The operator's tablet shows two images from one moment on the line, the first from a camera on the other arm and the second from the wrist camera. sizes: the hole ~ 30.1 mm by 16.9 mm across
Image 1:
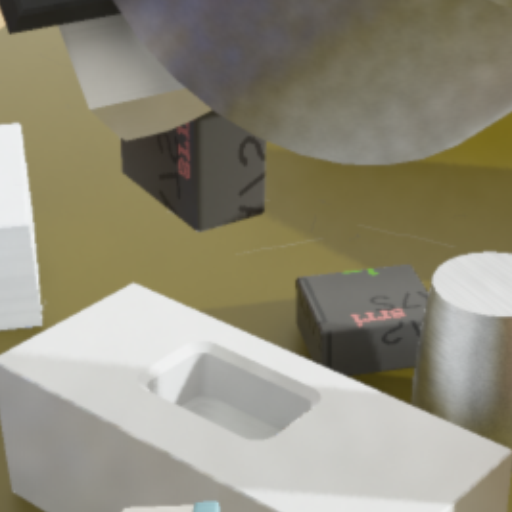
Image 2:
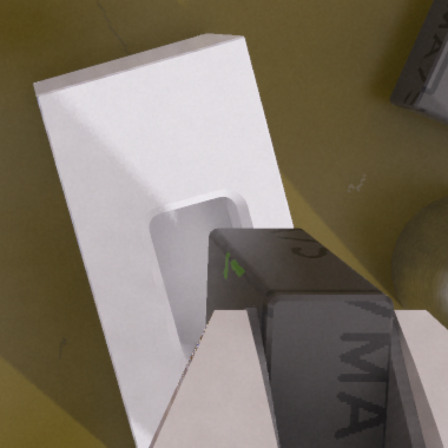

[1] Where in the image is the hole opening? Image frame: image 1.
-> (228, 387)

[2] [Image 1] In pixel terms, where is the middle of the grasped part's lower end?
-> (191, 193)

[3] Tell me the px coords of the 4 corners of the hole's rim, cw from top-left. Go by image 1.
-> (140, 379), (200, 342), (318, 396), (259, 438)

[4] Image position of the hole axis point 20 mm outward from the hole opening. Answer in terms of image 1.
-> (224, 296)

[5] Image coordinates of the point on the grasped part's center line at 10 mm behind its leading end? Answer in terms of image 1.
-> (190, 140)

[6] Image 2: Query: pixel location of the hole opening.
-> (211, 283)

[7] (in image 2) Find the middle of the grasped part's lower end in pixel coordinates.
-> (253, 318)

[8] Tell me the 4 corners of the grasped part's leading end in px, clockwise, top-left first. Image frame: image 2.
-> (211, 230), (302, 230), (294, 404), (205, 404)

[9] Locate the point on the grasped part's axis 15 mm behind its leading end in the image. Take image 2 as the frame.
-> (285, 360)

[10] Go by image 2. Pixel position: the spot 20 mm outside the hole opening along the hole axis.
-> (236, 317)

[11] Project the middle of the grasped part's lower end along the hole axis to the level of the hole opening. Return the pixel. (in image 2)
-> (200, 252)

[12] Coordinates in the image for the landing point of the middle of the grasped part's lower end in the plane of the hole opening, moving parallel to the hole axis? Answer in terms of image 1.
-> (201, 377)

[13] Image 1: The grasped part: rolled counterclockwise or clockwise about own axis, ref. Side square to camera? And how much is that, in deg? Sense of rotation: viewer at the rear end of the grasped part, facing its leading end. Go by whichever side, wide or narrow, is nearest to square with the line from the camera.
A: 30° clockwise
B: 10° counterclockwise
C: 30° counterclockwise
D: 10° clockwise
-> C

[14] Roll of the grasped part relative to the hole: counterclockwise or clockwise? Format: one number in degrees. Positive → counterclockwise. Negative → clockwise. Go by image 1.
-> -16

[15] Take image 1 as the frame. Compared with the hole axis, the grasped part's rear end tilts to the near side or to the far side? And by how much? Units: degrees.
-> near side, 1°

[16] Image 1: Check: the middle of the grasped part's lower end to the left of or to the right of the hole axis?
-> left

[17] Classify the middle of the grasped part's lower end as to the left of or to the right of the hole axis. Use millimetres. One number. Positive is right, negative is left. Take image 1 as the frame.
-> -5

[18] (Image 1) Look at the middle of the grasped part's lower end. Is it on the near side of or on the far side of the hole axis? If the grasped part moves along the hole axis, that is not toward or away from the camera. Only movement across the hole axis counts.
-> far side

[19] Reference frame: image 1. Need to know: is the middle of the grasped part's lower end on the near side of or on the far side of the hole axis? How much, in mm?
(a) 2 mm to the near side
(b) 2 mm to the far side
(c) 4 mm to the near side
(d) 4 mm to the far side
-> d
